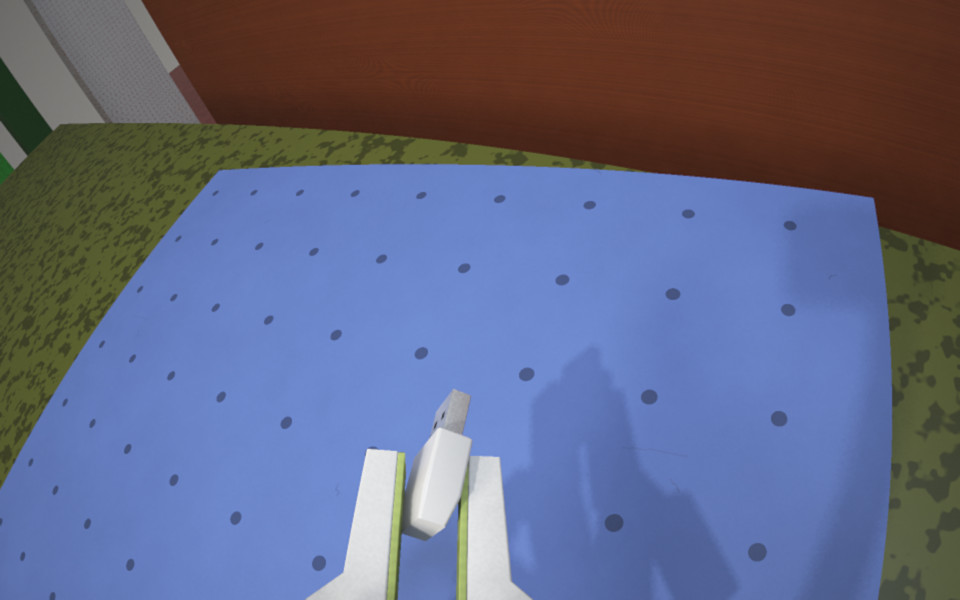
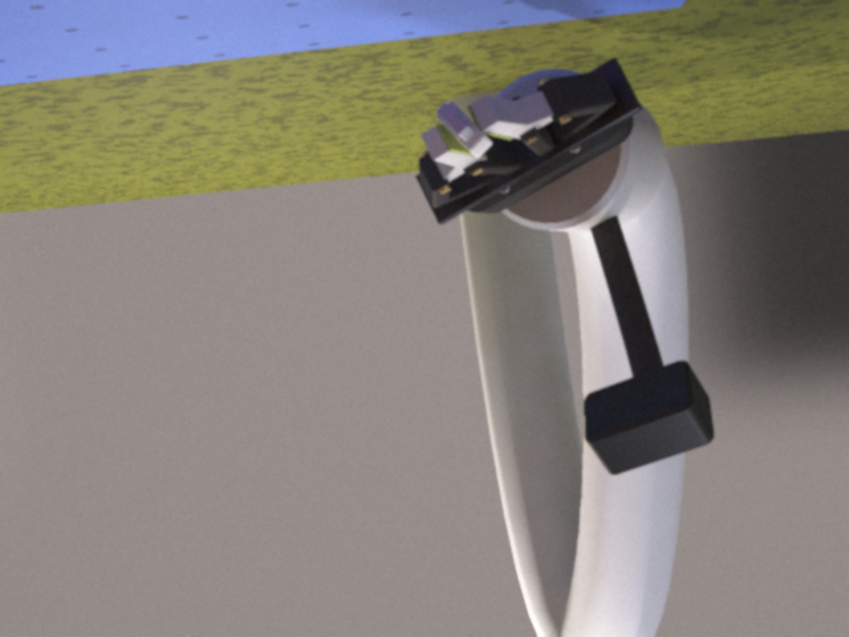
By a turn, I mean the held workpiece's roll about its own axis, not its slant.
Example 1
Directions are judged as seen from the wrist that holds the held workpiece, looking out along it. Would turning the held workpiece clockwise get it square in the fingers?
no
